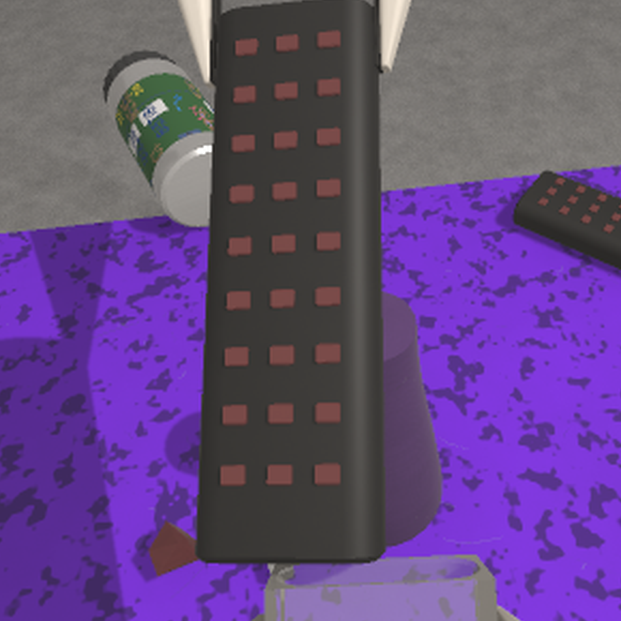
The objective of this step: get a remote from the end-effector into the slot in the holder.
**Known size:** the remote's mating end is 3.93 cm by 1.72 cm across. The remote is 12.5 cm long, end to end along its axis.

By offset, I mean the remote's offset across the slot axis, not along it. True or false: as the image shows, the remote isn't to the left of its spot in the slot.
False
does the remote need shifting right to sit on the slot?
yes
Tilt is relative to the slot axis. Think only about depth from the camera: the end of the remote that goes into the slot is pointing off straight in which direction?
Toward the camera
